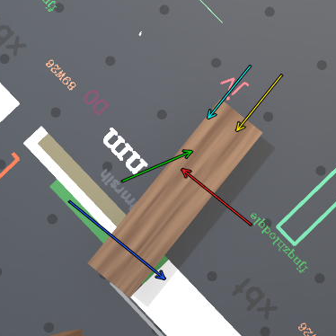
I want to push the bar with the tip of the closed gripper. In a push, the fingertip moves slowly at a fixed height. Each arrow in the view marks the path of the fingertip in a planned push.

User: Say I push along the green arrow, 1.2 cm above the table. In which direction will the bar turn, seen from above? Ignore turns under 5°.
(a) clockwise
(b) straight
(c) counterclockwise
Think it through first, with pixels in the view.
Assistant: The push goes from (122, 181) to (191, 151).
In the view, it goes mostly right.
The center of mass is at (176, 197).
The push's line passes above the center of mass.
Pushing right, above the center of mass, turns it clockwise.
Answer: a
